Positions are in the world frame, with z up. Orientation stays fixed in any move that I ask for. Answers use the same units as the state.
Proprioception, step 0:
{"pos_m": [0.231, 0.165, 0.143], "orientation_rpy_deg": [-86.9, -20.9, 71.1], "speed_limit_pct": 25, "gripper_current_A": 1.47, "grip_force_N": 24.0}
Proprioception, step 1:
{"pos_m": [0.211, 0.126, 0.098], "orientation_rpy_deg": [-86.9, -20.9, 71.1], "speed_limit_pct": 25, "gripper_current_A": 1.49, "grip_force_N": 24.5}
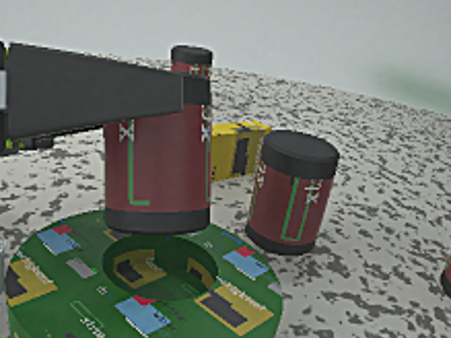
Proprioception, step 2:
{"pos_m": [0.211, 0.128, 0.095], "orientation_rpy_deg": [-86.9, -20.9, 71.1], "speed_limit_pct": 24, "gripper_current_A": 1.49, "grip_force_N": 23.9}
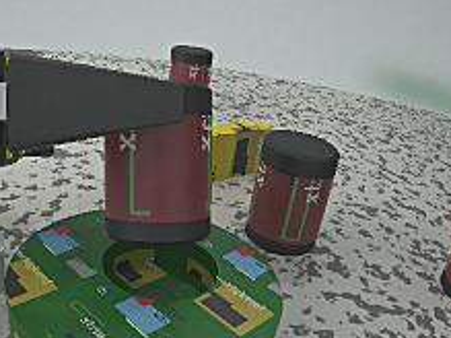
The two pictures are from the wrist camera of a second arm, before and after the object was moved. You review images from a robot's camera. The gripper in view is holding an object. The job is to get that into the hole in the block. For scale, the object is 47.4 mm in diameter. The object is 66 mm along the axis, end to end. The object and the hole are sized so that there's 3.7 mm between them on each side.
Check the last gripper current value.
1.49 A

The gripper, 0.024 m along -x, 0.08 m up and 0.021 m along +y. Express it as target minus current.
[-0.024, 0.021, 0.080]

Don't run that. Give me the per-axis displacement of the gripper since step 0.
[-0.020, -0.037, -0.048]
